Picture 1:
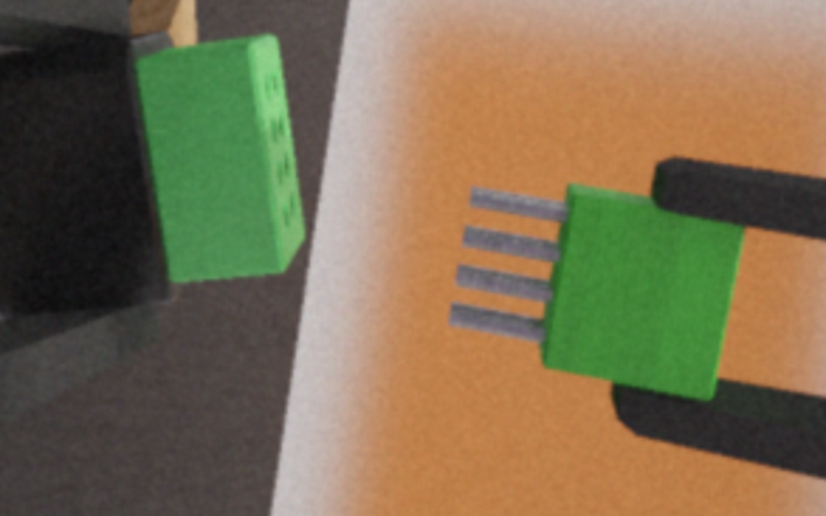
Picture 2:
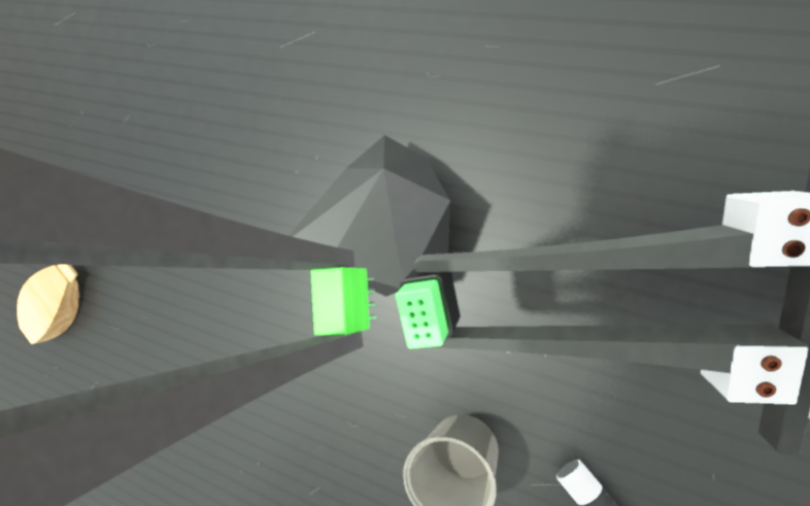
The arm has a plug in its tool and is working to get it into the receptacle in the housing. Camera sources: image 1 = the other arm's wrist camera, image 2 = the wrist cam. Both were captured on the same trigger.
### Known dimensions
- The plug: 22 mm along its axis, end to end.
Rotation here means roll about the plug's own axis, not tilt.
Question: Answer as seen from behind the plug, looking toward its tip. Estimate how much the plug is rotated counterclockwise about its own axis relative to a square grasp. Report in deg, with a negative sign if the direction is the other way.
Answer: -3.3
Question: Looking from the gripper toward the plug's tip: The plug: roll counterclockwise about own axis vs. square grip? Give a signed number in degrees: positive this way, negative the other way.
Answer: -3.3
